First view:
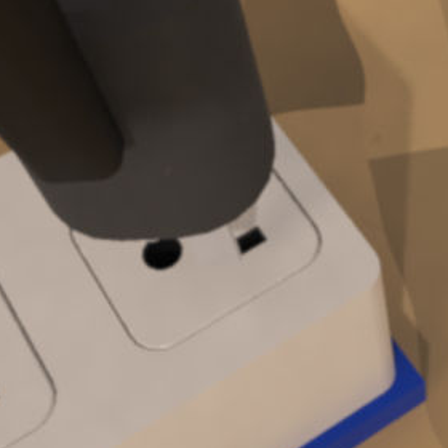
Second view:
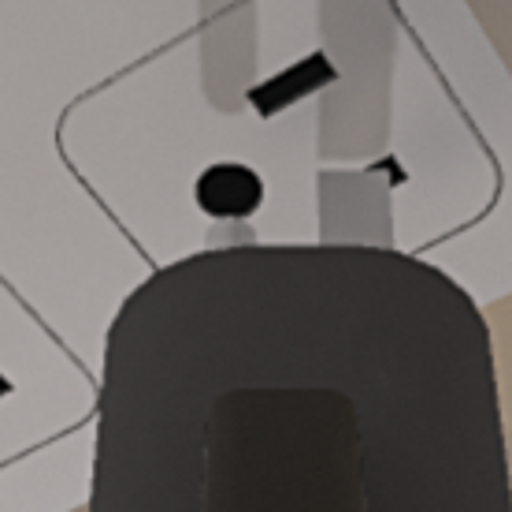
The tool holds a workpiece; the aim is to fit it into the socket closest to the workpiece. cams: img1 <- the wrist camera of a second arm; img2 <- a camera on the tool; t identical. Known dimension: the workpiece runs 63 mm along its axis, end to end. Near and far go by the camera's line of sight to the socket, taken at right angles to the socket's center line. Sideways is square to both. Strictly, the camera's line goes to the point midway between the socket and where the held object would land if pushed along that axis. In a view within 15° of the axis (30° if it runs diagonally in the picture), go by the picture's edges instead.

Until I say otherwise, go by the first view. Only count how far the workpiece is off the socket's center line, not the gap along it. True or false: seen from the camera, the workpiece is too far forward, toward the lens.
True
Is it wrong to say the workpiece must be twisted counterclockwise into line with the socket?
No
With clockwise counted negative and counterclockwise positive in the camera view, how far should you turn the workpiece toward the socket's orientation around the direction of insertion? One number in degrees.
+32°
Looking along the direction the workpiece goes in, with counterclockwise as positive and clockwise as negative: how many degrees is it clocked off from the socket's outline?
-32°
